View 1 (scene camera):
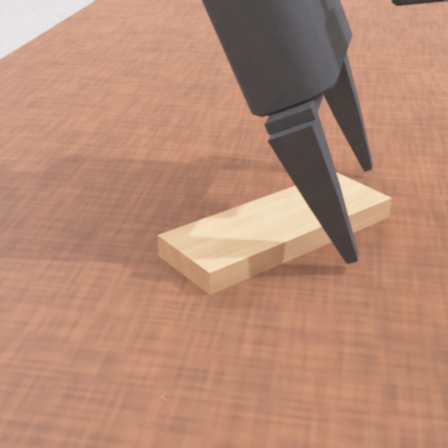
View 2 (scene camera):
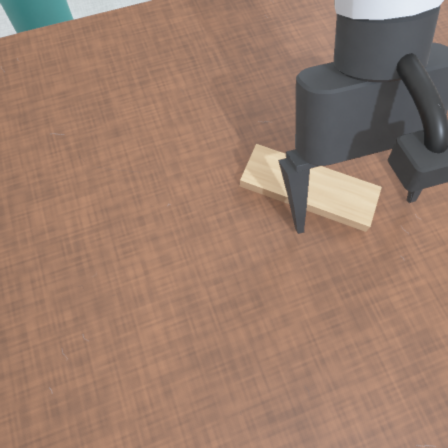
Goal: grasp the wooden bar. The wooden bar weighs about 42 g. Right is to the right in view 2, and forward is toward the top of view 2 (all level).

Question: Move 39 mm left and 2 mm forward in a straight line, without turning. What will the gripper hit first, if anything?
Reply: The wooden bar
